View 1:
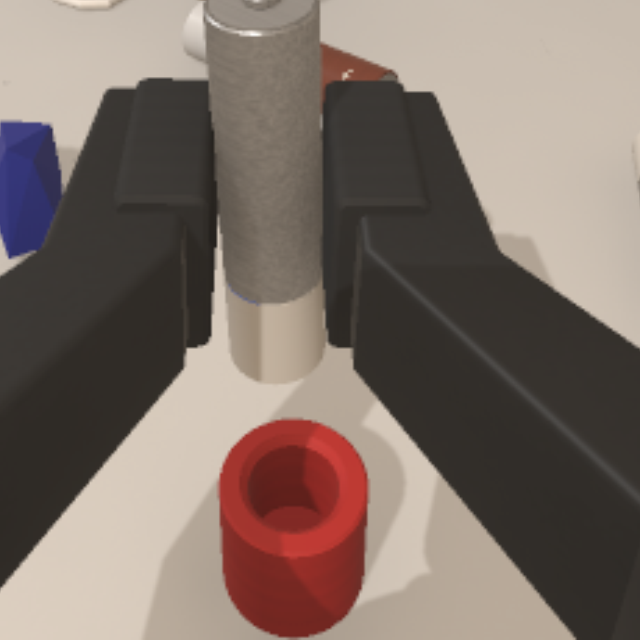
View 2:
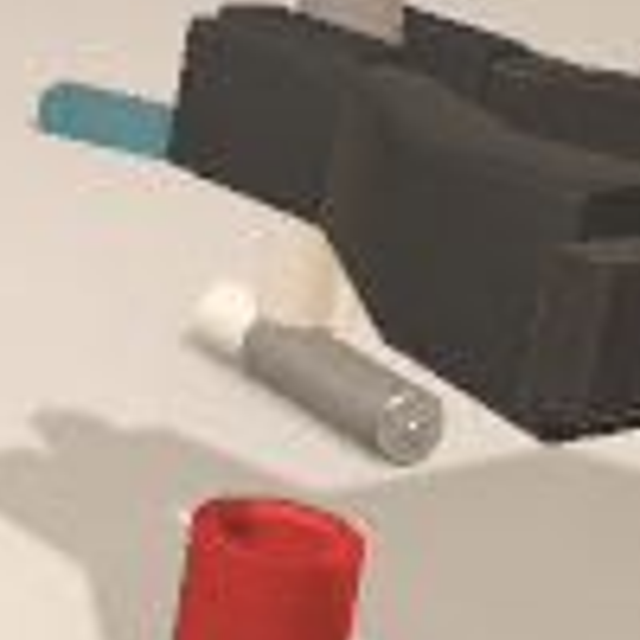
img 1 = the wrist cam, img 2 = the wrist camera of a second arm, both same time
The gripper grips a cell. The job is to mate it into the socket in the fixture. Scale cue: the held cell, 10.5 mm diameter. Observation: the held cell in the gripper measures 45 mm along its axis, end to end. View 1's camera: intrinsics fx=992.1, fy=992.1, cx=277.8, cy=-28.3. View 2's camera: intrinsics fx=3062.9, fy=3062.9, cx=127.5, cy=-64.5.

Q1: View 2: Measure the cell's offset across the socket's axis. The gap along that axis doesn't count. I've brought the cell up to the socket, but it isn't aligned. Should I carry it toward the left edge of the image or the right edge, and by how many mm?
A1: The right edge, 1.1 mm
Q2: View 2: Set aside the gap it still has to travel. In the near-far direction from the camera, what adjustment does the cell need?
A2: Move it farther from the camera.
